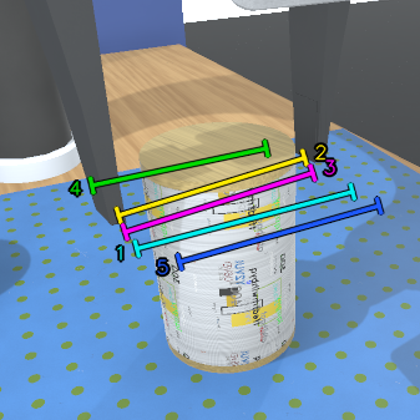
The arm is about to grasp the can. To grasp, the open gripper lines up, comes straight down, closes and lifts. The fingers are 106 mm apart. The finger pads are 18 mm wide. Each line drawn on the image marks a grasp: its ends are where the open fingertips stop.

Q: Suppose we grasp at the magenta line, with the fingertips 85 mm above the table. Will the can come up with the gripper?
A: Yes
